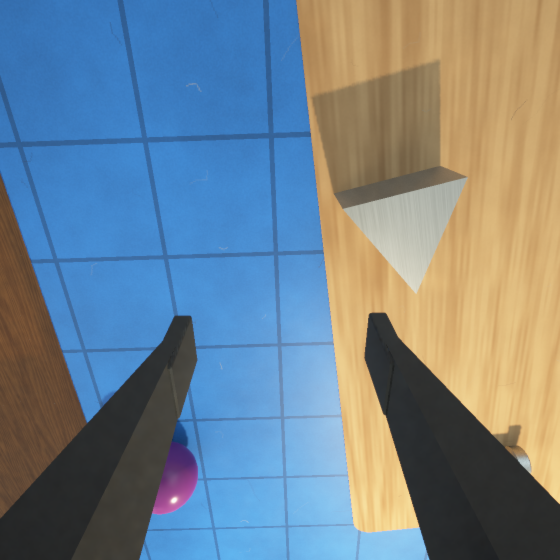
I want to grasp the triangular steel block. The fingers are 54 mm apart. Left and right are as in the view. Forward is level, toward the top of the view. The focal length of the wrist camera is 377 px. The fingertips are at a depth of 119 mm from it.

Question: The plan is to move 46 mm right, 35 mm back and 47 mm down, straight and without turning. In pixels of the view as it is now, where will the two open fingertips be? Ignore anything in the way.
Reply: (319, 343) and (435, 341)

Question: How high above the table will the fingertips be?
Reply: 32 mm

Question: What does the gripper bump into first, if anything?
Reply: Nothing

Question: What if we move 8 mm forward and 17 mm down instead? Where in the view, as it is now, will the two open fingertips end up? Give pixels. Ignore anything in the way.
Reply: (202, 291) and (358, 289)

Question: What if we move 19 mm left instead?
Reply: (133, 338) and (304, 336)
